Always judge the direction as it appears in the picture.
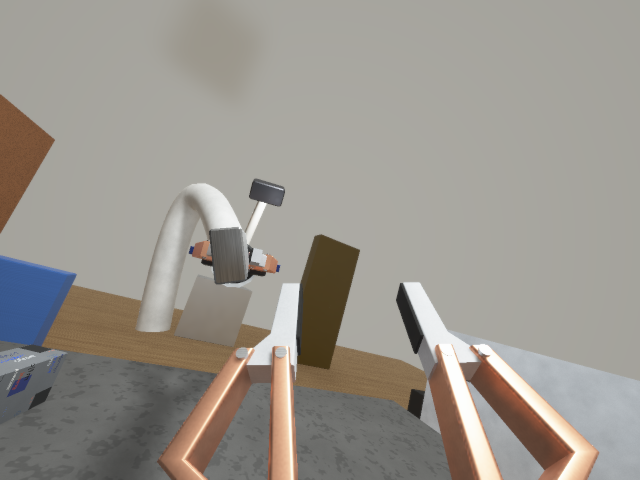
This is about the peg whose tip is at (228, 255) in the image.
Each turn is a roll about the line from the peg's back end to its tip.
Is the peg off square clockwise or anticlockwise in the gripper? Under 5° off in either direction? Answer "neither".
Anticlockwise
